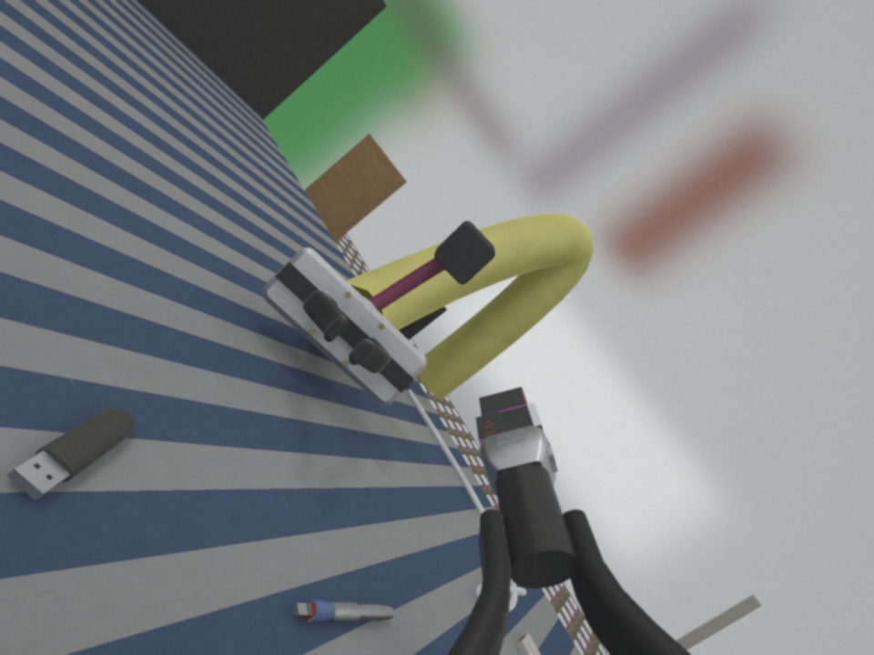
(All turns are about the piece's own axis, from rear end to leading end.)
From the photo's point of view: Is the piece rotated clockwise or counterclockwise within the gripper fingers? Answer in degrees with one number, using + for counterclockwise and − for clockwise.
17
